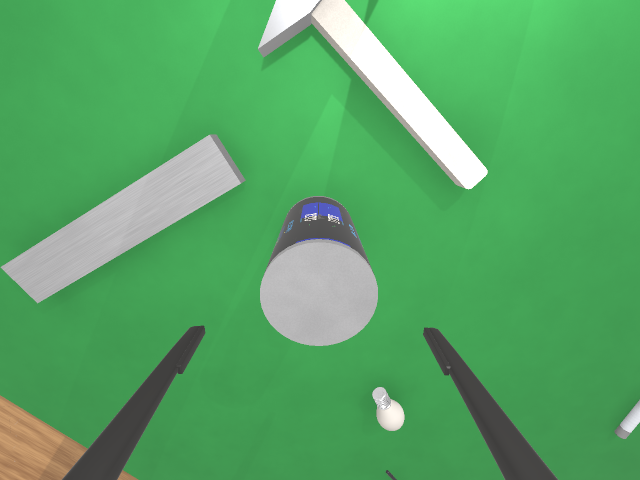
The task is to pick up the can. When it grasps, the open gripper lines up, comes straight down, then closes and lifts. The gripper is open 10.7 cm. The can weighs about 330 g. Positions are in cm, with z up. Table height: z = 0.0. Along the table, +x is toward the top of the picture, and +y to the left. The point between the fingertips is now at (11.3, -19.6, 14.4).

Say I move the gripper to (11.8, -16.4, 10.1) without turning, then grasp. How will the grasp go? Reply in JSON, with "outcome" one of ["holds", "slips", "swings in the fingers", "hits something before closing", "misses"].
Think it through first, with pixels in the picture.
Open fingertips: (177, 279) and (349, 280)
Their height above the table: 10.1 cm
Way in: a finger hits the can at (356, 294).
Answer: {"outcome": "hits something before closing"}
